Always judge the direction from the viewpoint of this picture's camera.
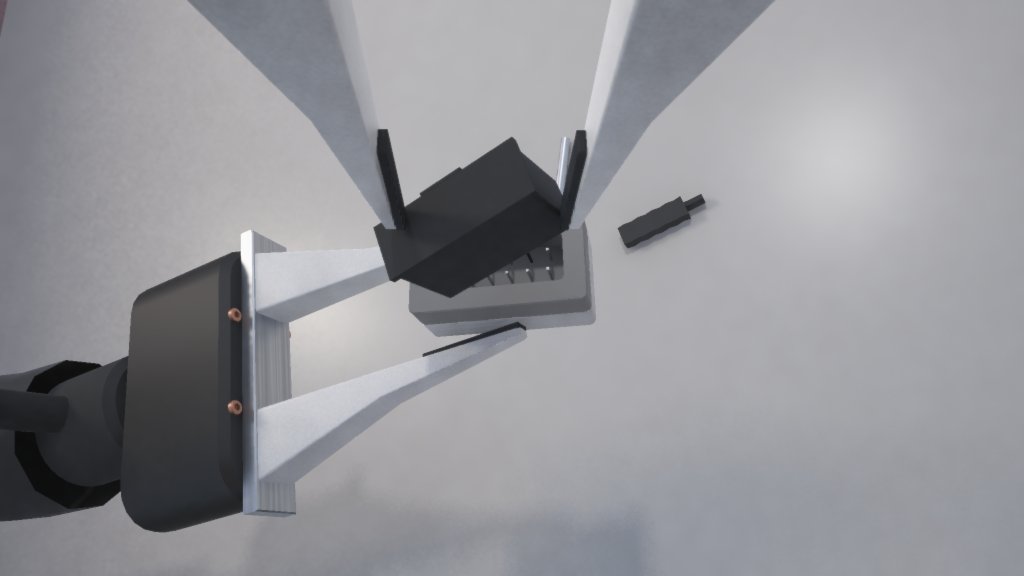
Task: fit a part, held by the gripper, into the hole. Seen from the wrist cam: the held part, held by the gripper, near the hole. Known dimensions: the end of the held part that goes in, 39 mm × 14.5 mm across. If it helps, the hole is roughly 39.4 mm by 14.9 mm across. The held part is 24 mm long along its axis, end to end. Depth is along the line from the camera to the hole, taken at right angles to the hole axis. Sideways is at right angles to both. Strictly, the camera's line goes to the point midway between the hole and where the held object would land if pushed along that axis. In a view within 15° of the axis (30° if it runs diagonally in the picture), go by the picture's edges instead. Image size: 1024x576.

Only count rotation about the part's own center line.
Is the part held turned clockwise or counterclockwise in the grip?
Counterclockwise
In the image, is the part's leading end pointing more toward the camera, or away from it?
Away
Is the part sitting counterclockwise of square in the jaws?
Yes
